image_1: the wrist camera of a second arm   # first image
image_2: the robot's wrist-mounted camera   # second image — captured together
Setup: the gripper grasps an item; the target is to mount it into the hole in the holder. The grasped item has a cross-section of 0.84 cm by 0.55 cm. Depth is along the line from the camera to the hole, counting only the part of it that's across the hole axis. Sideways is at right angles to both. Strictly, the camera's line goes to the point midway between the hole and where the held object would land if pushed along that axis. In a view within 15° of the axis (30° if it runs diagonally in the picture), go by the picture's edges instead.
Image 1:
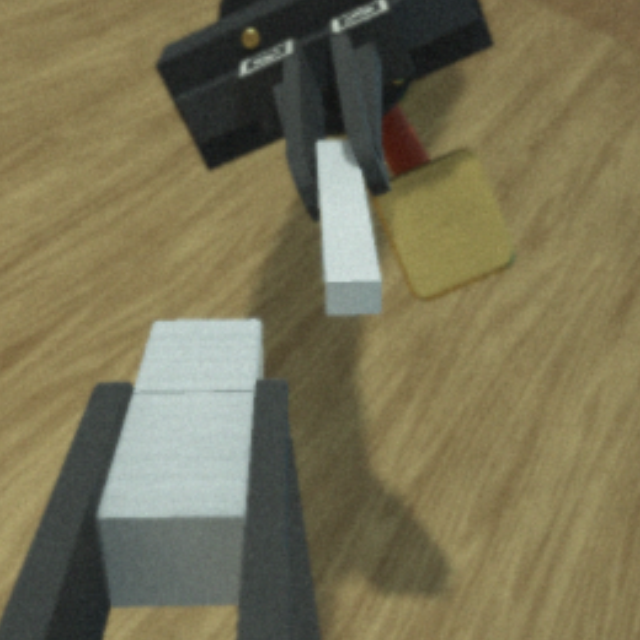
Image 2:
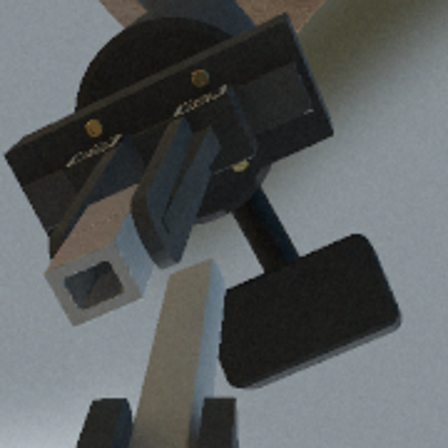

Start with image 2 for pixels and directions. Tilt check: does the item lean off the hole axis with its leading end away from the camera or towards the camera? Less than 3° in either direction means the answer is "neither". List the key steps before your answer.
If it were straight, the item would be seen about 19° from end-on
It's seen about 21° from end-on
Its rear end leans 21 - 19 = 2° away from the camera, so its leading end points towards the camera
Answer: neither
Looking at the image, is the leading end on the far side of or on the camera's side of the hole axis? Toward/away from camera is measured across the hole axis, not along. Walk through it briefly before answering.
Image 2: leading end at (197, 280), hole at (93, 286)
Image 1: leading end at (353, 298), hole at (209, 358)
Let g be the gap along the axis, d the offset away from image 2's camera, and s the offset to the right in image 2
s ≈ 16.4 mm
In image 2 it looks -8.7 mm out along the axis: 0.37 g + 0.92 d - 0.11 s = -8.7
In image 1 it looks 19.7 mm across the axis (right is positive): -0.85 d + 0.53 s = 19.7
Solving: g = 13.6 mm, d = -13.0 mm
Answer: camera's side
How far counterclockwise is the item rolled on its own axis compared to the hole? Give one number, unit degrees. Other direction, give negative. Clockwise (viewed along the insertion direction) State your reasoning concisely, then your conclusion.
Across its leading end, its midline runs from (174, 289) to (220, 271)
Matched to the hole, that would run from (174, 290) to (219, 271)
So it's rolled about 1° clockwise
Answer: -1
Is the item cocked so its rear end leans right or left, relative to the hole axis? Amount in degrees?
right, 2°
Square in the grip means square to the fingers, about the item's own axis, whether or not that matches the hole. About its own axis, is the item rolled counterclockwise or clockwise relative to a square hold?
counterclockwise
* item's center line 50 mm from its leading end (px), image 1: (340, 186)
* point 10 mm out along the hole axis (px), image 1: (214, 328)
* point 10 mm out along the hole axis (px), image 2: (83, 305)
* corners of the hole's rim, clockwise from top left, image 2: (61, 280), (108, 259), (125, 292), (79, 312)
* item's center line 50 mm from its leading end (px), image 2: (172, 426)
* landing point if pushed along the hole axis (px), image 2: (203, 255)
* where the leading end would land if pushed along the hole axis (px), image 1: (358, 337)
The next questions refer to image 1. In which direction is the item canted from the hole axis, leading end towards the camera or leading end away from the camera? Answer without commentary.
away
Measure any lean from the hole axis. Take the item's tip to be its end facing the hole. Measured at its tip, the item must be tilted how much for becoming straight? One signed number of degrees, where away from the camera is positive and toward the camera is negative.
-2°
